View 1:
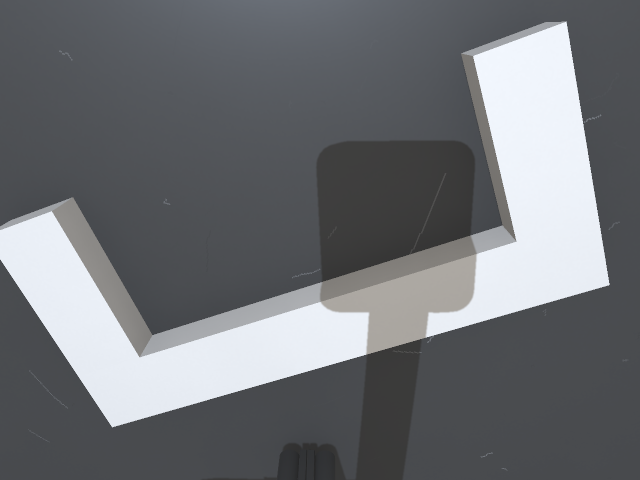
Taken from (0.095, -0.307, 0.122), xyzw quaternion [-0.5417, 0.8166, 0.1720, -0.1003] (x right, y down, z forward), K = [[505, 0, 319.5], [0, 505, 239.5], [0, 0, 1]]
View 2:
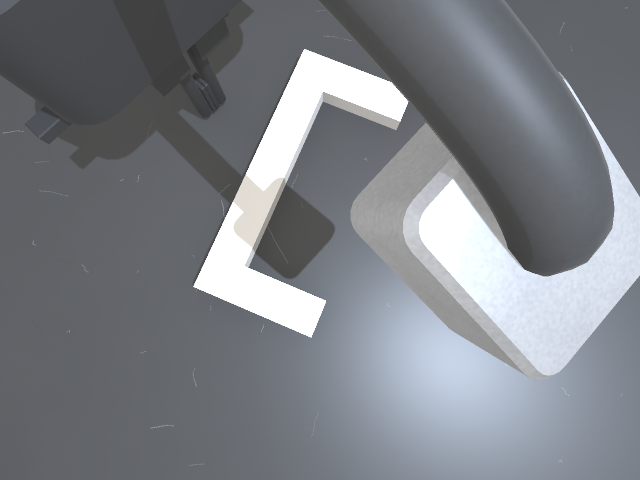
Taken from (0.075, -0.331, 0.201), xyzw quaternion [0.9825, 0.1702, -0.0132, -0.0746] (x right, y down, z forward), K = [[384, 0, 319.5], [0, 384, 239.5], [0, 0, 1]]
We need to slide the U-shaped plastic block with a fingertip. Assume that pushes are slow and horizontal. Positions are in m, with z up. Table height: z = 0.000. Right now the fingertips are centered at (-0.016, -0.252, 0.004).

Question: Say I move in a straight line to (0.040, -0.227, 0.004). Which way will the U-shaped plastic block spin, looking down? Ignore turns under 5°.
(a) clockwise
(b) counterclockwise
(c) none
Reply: a

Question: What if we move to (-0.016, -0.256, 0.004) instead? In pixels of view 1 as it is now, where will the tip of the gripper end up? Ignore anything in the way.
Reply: (317, 456)
